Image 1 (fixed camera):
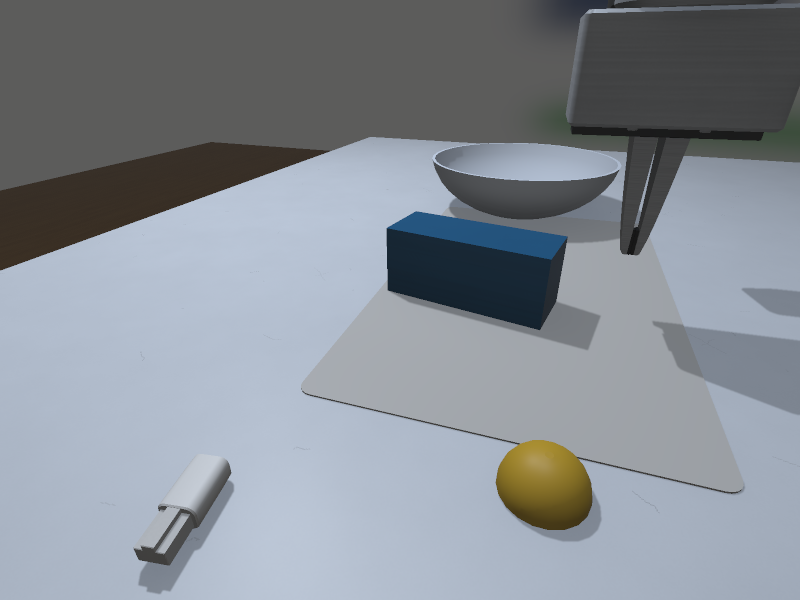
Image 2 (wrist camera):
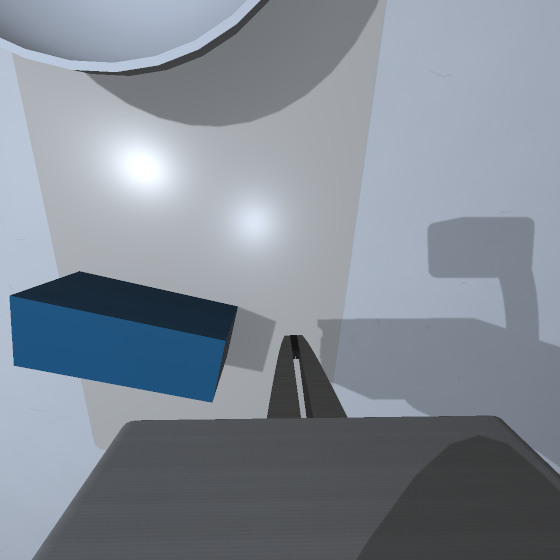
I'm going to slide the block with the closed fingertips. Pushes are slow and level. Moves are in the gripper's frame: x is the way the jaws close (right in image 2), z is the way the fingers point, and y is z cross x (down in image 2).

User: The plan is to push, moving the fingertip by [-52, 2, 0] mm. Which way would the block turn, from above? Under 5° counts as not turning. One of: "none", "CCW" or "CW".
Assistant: none

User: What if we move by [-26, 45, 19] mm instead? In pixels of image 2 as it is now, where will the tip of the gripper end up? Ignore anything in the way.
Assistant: [253, 382]

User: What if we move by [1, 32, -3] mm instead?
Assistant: [295, 387]

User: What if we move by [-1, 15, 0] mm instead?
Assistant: [292, 361]

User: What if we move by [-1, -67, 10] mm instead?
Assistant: [292, 218]

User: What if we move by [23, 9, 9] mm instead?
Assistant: [328, 343]

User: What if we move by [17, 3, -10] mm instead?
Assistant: [326, 352]

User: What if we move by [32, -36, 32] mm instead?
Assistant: [339, 265]

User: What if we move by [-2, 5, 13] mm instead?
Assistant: [288, 335]
